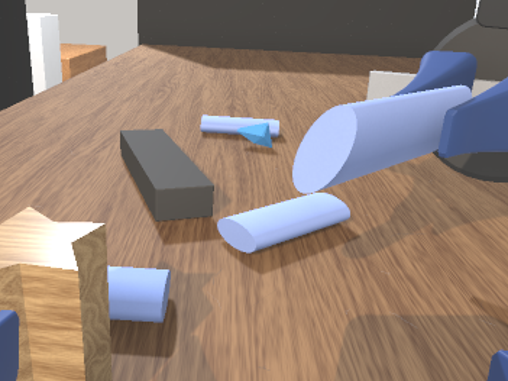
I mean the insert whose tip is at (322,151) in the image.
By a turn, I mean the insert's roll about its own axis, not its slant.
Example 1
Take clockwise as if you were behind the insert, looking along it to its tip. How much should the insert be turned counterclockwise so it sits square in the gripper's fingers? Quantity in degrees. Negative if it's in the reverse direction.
-29

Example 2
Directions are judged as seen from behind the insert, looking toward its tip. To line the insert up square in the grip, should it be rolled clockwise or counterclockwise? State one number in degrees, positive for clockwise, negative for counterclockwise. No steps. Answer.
+29

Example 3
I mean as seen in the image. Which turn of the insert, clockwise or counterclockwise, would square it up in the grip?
counterclockwise

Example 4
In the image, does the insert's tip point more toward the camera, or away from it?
toward

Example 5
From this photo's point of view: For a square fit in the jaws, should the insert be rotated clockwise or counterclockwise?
counterclockwise
